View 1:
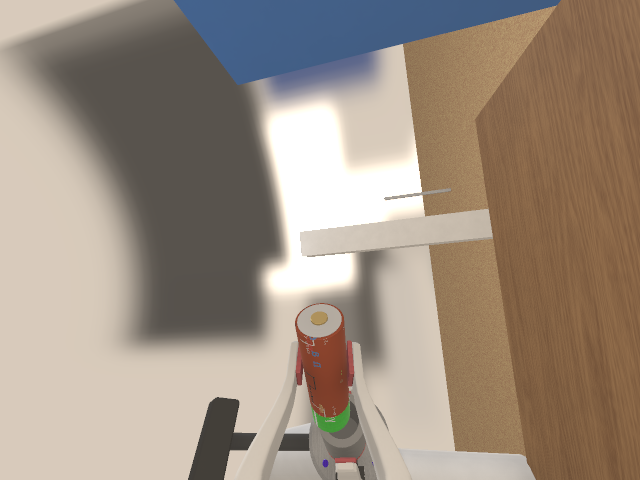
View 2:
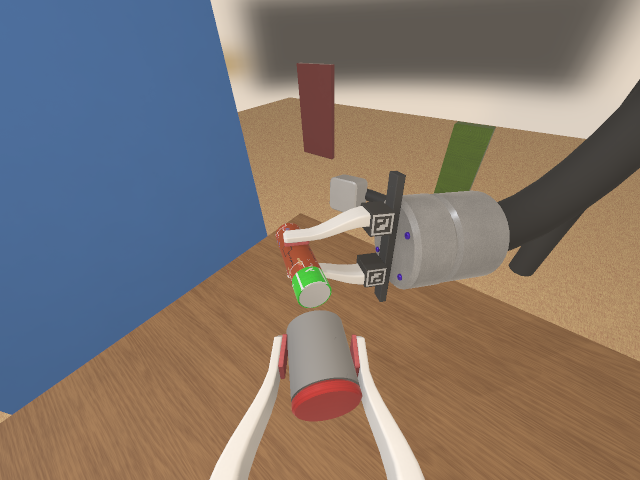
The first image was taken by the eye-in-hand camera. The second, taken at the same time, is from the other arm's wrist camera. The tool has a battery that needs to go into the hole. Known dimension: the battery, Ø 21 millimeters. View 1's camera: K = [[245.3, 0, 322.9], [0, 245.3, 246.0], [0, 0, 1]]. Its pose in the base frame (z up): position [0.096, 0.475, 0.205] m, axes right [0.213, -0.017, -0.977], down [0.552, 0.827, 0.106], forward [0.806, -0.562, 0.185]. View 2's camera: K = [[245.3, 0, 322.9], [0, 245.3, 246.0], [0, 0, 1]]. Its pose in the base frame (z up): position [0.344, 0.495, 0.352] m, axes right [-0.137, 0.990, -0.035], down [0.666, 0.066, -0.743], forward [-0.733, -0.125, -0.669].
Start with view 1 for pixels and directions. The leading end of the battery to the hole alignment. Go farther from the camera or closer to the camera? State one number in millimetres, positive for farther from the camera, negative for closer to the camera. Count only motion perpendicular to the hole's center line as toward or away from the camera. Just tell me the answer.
2.0
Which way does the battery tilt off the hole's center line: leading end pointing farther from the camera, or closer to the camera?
Closer
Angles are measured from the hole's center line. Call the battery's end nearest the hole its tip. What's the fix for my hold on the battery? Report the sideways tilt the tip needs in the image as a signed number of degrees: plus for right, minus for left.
3°
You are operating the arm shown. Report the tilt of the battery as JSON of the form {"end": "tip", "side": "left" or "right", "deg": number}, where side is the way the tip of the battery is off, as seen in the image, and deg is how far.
{"end": "tip", "side": "left", "deg": 3}
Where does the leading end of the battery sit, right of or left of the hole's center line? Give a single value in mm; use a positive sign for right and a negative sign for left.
-4.9
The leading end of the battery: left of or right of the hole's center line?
Left
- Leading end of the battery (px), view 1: [331, 411]
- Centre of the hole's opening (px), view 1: [341, 417]
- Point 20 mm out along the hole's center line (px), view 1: [338, 404]
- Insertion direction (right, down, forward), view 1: [0.11, 0.79, 0.61]
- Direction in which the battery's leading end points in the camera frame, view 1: [0.09, 0.88, 0.47]
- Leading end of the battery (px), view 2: [315, 295]
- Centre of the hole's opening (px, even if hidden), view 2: [314, 328]
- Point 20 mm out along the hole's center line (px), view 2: [309, 299]
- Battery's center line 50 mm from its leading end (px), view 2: [294, 248]
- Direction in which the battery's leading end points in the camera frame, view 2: [0.33, 0.55, -0.77]
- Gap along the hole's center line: 18.9 mm
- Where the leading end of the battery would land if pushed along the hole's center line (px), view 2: [320, 322]
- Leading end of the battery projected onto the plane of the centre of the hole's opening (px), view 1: [334, 423]
